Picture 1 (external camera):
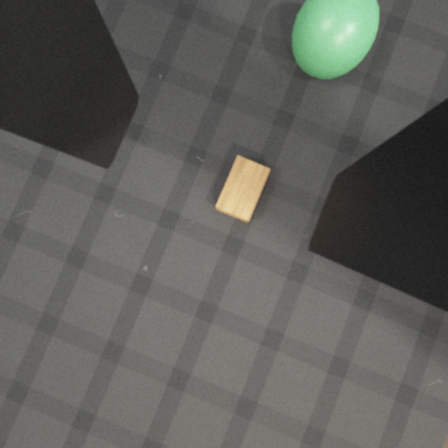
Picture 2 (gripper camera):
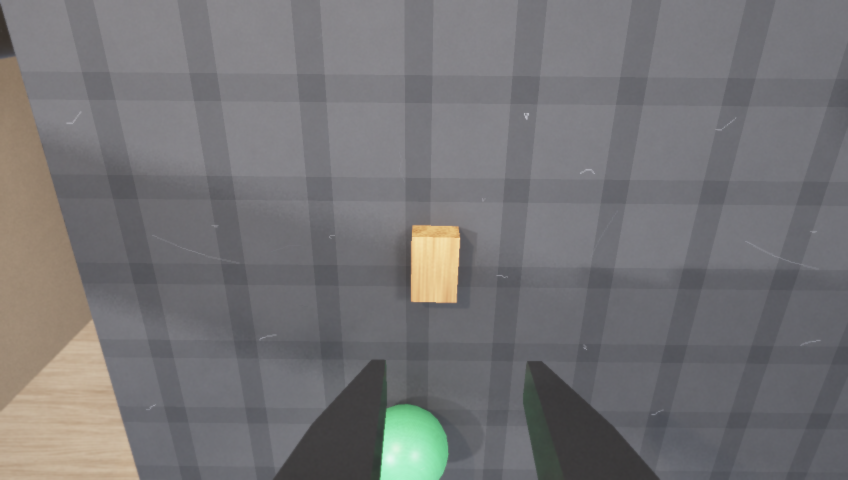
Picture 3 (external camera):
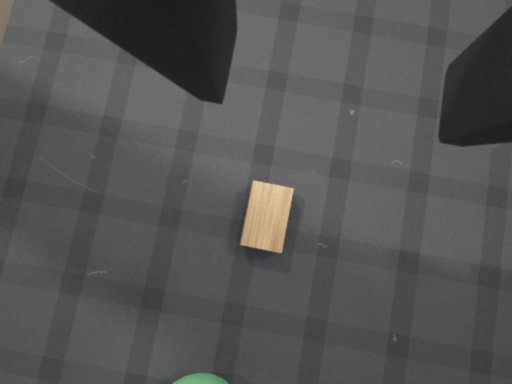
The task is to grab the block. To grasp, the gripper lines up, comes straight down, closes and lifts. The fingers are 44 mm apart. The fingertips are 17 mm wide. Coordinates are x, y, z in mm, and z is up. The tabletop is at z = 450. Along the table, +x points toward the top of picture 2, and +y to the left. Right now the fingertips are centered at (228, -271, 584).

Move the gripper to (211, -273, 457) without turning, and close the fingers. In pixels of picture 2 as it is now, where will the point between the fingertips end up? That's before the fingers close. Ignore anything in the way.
(446, 250)

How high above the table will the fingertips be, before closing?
7 mm

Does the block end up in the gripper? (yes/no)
yes

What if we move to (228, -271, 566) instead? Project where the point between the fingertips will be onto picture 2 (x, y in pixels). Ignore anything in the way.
(453, 345)

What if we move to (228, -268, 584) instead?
(446, 379)

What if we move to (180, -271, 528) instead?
(447, 382)

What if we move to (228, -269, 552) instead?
(445, 323)
